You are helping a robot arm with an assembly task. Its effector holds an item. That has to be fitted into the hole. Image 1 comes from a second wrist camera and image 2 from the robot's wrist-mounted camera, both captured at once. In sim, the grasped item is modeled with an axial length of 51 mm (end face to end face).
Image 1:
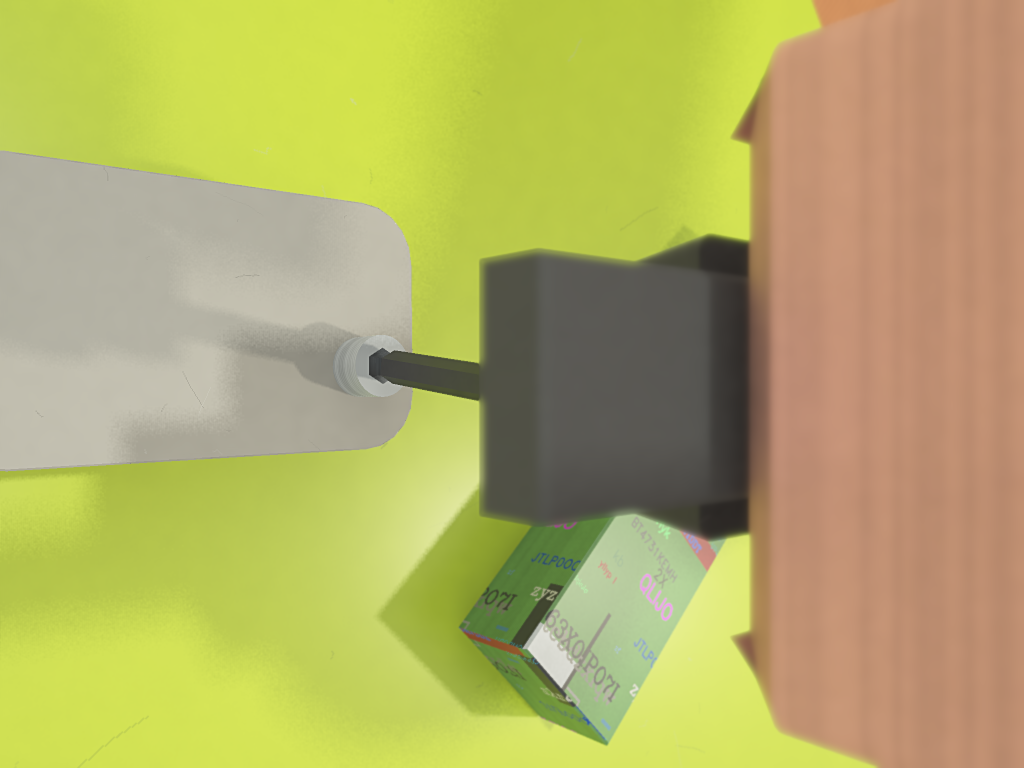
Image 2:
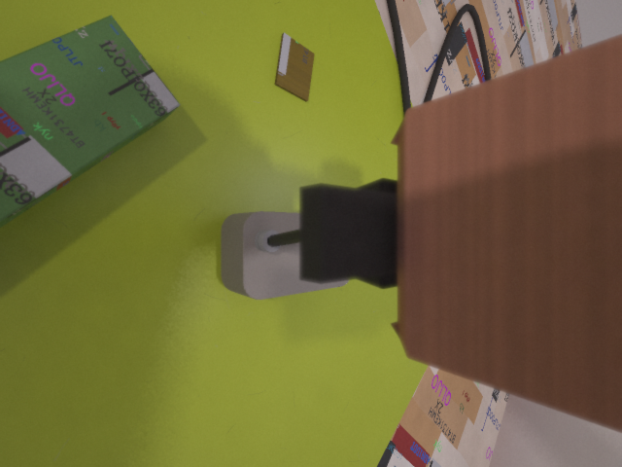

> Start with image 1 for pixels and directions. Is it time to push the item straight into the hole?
Not yet. Tilt the item's rear end 7° up in the image, pivoting on its tip. Shift the item 1 mm towards the camera. Then push it straight in.
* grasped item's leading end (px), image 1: (392, 366)
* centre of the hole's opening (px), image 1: (382, 365)
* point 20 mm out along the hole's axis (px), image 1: (454, 361)
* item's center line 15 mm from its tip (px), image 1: (447, 376)
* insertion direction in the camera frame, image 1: [-0.64, 0.01, 0.77]
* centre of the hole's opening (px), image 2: (272, 241)
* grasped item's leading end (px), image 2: (273, 240)
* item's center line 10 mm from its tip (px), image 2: (285, 238)
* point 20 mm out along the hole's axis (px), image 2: (298, 242)
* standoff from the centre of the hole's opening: 2 mm
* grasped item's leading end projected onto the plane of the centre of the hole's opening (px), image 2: (271, 240)
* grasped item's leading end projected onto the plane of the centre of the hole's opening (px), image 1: (386, 367)
